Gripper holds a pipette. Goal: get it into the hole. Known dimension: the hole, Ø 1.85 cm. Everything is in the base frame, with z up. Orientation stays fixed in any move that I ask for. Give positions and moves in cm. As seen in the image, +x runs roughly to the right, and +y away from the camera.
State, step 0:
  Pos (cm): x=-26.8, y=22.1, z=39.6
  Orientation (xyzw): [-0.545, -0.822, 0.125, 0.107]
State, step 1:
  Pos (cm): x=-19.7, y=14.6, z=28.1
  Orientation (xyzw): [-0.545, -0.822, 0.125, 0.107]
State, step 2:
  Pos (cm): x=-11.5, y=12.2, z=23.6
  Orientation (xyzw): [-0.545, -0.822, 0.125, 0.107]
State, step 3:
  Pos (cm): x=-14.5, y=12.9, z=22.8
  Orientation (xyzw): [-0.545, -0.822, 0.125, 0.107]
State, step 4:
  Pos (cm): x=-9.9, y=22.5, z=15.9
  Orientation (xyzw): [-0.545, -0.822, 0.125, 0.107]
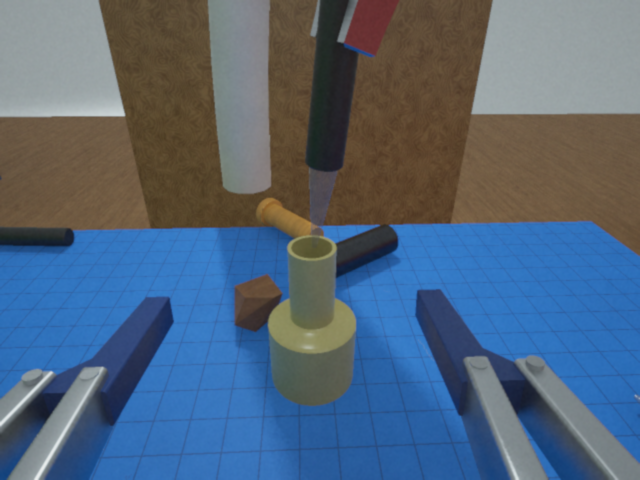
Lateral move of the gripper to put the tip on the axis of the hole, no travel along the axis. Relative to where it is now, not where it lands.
x=-0.1, y=0.0, z=0.0
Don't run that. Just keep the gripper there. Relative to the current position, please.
x=0.0, y=0.0, z=0.0
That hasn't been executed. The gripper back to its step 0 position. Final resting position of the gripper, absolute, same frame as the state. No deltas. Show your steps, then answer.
Now at x=-9.9, y=22.5, z=15.9
Move by x=-16.9, y=-0.4, z=23.7
x: -9.9 - 16.9 = -26.8
y: 22.5 - 0.4 = 22.1
z: 15.9 + 23.7 = 39.6
Final answer: x=-26.8, y=22.1, z=39.6
